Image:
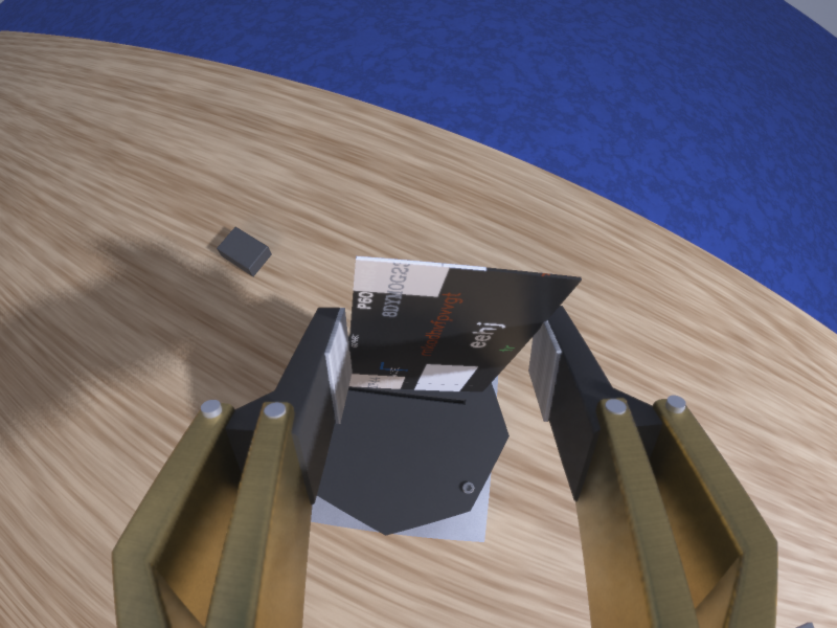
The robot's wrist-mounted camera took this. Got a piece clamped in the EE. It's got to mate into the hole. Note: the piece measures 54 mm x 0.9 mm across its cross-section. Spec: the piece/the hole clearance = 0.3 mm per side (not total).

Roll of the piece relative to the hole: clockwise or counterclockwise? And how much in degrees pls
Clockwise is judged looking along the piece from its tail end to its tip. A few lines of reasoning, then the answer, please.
Across its tip, its midline runs from (349, 385) to (479, 391)
Matched to the hole, that would run from (350, 378) to (479, 397)
So it's rolled about 6° counterclockwise
So: counterclockwise, 6°
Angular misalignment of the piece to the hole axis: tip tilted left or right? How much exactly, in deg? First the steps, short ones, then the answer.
Tip at (415, 388)
50 mm back along its center line: (443, 334)
If it were straight, that would be at (422, 349)
The difference has a component of 20.6 px right
At about 3.45 px/mm, that's 20.6 / 3.45 = 6.0 mm
Its tail end leans asin(6.0 / 50) = 7° that way, so its tip points left
So: left, 7°
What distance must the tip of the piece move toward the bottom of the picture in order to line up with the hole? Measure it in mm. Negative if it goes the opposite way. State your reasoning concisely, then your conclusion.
Tip at (415, 388), hole at (399, 394)
Gap along the axis ≈ 13.3 mm
Pushed straight in, it lands at (414, 395)
Its miss has a component of 1.3 px toward the bottom of the picture
Scale that way ≈ 2.34 px/mm
Offset = 1.3 / 2.34 = 0.6 mm
So: -0.6
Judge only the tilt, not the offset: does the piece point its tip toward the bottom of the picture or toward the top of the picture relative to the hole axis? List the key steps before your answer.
Tip at (415, 388)
50 mm back along its center line: (443, 334)
If it were straight, that would be at (422, 349)
The difference has a component of 15.8 px toward the top of the picture
At about 3.28 px/mm, that's 15.8 / 3.28 = 4.8 mm
Its tail end leans asin(4.8 / 50) = 6° that way, so its tip points toward the bottom of the picture
So: down
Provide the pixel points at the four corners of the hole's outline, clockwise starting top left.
(337, 384), (462, 399), (462, 403), (337, 387)
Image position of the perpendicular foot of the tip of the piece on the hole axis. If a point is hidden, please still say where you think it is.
(399, 387)
